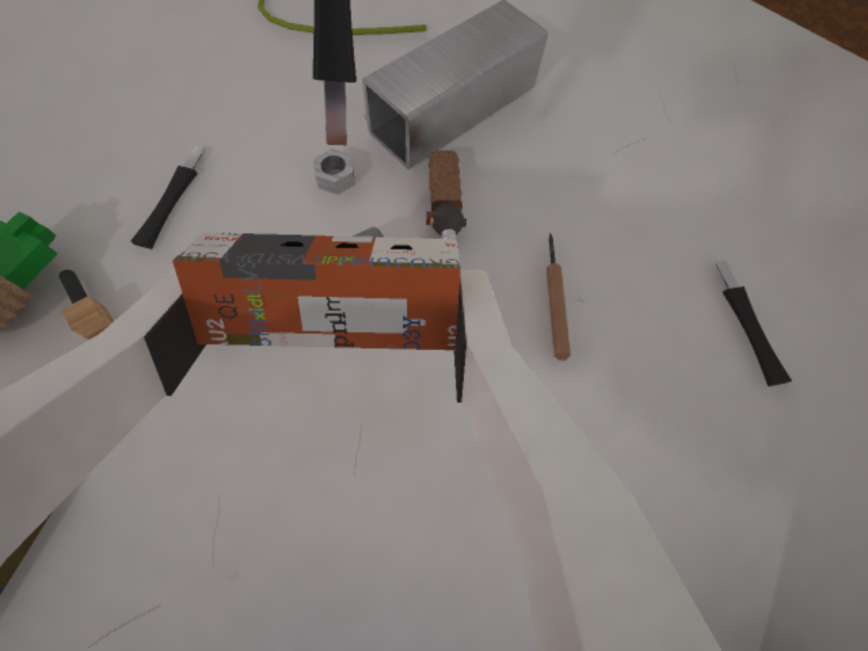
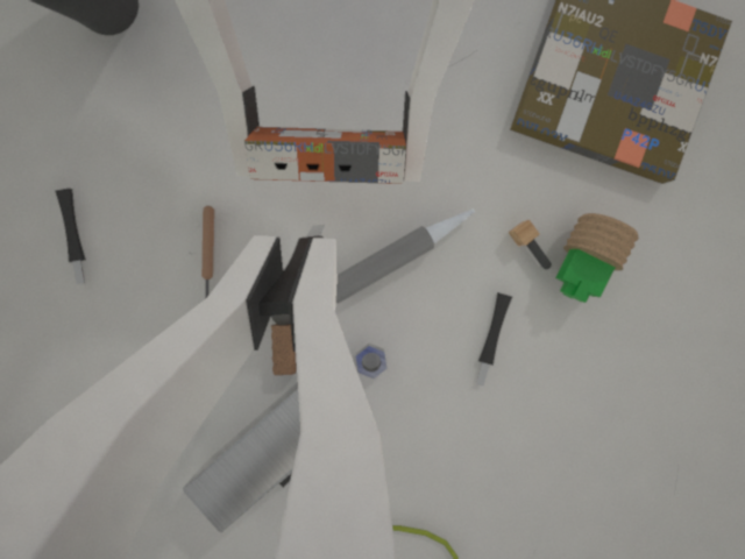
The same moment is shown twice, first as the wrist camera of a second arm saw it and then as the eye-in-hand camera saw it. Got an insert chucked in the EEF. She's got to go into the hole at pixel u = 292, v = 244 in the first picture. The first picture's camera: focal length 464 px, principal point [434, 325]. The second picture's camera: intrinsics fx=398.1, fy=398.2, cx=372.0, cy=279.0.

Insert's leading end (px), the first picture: [336, 143]
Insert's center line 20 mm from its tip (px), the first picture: [333, 38]
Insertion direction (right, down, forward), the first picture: [-0.03, 0.83, 0.55]
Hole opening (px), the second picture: [344, 168]
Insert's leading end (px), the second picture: [319, 227]
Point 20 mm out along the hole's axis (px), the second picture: [341, 188]
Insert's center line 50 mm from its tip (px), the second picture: [278, 301]
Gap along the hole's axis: 17 mm
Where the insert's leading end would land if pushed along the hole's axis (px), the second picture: [324, 207]
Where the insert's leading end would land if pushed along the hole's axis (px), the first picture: [342, 219]
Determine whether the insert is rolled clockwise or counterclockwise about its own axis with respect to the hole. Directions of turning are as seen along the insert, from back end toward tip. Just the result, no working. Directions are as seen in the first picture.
Counterclockwise
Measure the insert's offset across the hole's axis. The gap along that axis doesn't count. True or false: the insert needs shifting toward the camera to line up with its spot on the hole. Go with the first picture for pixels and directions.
True
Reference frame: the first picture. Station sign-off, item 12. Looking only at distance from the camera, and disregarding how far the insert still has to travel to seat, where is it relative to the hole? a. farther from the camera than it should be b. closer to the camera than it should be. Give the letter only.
a
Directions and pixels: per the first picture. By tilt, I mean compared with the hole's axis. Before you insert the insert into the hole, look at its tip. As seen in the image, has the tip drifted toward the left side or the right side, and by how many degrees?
The left side, 2.5 degrees
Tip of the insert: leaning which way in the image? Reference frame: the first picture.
Left
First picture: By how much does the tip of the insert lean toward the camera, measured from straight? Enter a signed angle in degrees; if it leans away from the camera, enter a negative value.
-6.9°
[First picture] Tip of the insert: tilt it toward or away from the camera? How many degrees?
Toward, 6.9°
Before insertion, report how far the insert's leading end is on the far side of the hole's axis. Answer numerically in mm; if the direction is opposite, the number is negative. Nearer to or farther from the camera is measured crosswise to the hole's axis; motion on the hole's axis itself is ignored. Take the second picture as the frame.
17
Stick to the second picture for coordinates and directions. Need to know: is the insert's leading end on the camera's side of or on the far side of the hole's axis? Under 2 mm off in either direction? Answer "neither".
Far side
